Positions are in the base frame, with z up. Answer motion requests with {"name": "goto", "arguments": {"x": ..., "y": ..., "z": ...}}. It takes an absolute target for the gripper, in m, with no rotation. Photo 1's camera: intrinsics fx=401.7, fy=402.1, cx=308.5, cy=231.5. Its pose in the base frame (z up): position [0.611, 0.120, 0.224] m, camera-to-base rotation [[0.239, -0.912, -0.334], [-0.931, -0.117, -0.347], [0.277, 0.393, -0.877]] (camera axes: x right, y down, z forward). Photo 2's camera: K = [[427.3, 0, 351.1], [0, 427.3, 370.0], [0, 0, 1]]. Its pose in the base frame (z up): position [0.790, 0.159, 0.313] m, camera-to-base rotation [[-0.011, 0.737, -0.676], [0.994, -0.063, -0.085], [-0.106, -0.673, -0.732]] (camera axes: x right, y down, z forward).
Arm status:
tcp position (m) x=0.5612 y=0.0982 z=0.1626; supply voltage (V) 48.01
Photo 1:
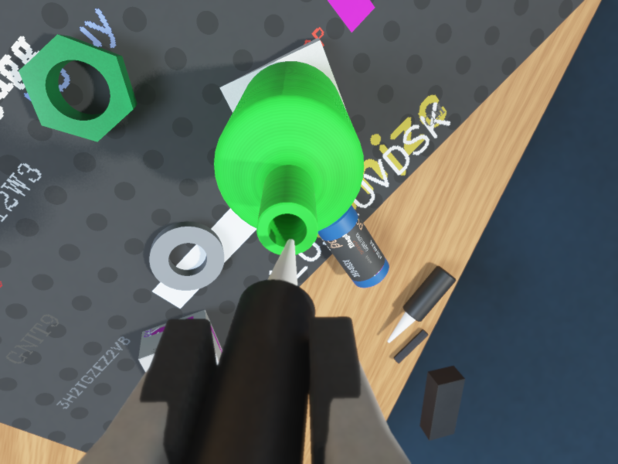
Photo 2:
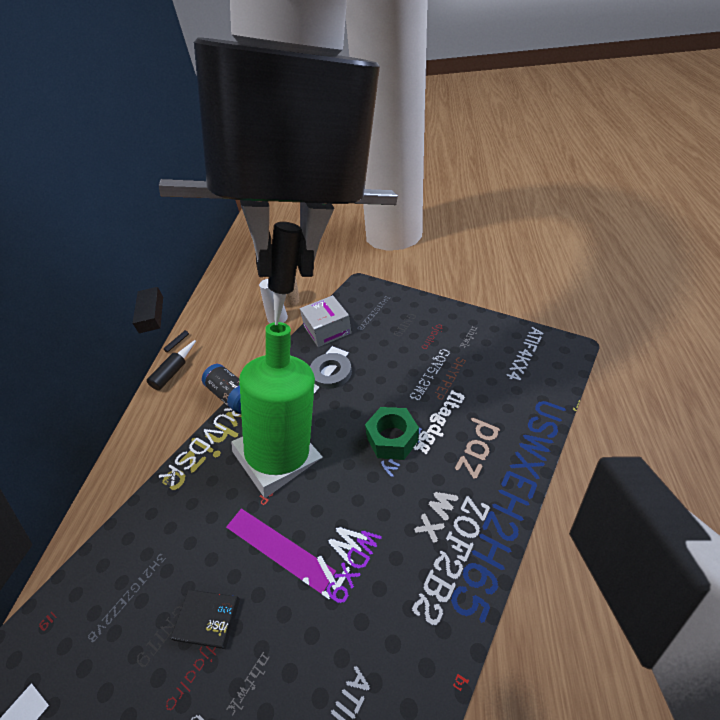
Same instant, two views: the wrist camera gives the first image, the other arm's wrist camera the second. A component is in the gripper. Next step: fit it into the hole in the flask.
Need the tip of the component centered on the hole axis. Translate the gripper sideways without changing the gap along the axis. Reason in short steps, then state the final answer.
Now at x=0.5612 y=0.0982 z=0.1626
Move by x=0.0023 y=0.0016 z=0.0001
x: 0.5612 + 0.0023 = 0.5635
y: 0.0982 + 0.0016 = 0.0998
z: 0.1626 + 0.0001 = 0.1627
Answer: {"name": "goto", "arguments": {"x": 0.5635, "y": 0.0998, "z": 0.1627}}
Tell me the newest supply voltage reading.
48.01 V
